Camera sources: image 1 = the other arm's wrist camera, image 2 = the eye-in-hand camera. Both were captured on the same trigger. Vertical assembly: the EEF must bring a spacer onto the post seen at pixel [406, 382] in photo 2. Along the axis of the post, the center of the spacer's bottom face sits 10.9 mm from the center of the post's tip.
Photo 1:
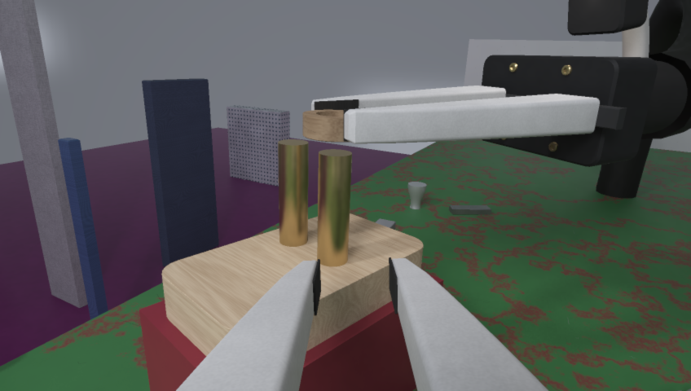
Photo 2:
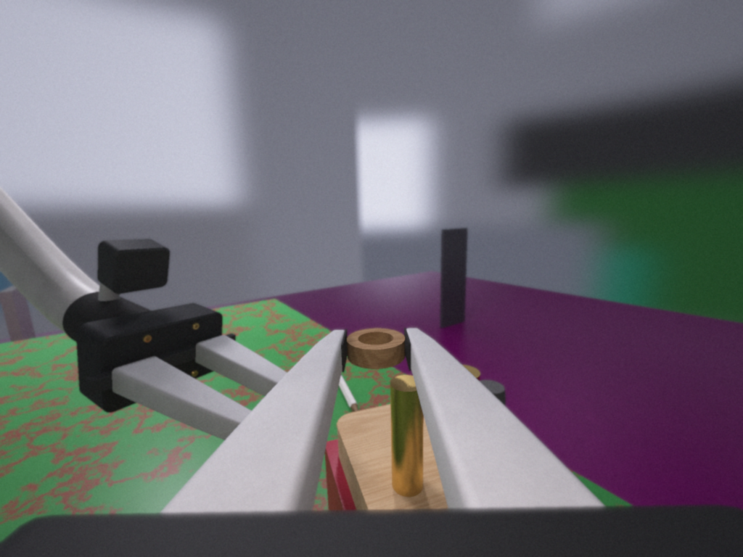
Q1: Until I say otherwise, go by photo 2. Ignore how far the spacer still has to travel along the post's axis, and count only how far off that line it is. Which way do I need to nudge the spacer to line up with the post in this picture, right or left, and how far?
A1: Right, 14.6 mm

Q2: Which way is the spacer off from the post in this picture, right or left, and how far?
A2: Left, 14.6 mm

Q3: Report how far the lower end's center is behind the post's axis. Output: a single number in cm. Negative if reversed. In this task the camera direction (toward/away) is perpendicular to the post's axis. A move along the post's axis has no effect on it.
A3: 0.64

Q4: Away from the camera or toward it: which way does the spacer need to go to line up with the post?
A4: toward
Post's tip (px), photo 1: (335, 152)
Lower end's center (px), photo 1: (335, 136)
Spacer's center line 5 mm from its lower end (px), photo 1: (336, 124)
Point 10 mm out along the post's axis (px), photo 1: (336, 131)
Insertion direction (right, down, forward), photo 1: [-0.04, 0.95, 0.32]
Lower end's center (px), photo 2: (376, 356)
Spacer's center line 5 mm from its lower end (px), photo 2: (375, 346)
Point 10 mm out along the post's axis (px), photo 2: (406, 363)
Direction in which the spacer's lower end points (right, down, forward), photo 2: [0.03, 0.98, 0.20]
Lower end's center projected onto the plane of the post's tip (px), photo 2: (376, 376)
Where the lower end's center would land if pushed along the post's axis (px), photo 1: (335, 160)
